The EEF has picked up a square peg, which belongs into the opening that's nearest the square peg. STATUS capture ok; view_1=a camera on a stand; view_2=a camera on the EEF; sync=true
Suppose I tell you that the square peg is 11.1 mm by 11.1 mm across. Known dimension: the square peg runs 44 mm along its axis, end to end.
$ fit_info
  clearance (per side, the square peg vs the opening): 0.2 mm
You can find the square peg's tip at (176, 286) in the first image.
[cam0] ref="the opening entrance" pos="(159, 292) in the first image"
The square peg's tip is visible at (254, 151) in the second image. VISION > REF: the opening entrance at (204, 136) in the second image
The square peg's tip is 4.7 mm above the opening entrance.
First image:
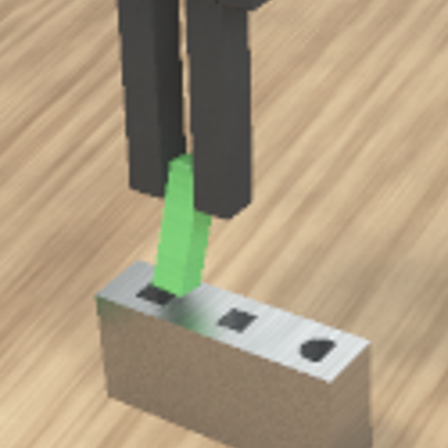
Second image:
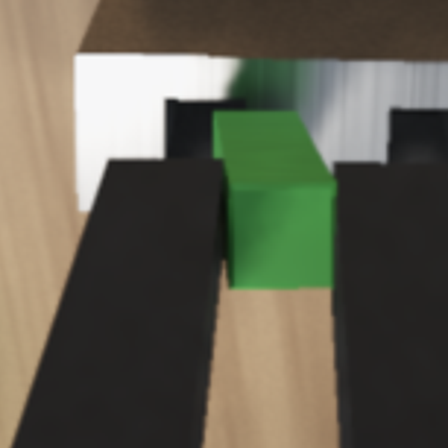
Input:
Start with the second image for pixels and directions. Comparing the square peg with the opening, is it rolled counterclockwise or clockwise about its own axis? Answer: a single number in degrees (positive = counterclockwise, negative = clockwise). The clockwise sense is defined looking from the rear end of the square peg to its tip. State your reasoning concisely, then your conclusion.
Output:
Across its tip, its midline runs from (217, 151) to (291, 150)
Matched to the opening, that would run from (217, 151) to (291, 150)
So it's rolled about 0°
So: 0
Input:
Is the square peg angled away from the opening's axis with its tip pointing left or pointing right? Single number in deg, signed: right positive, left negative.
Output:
-4
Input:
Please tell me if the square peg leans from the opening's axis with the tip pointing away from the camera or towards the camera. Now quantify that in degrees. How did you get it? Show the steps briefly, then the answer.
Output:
If it were straight, the square peg would be seen about 25° from end-on
It's seen about 12° from end-on
Its rear end leans 25 - 12 = 13° towards the camera, so its tip points away from the camera
So: 13° away
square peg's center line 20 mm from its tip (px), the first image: (185, 230)
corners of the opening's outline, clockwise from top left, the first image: (134, 296), (155, 278), (183, 288), (163, 306)
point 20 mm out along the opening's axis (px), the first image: (154, 241)
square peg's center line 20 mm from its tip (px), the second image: (265, 184)
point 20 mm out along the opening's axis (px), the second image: (193, 204)
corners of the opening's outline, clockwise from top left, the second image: (162, 97), (246, 98), (245, 175), (162, 173)
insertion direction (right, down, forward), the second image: [-0.02, -0.27, 0.96]
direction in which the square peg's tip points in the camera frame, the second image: [-0.12, -0.04, 0.99]
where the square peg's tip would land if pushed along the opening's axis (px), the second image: (255, 136)
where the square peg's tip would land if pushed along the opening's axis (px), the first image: (177, 298)
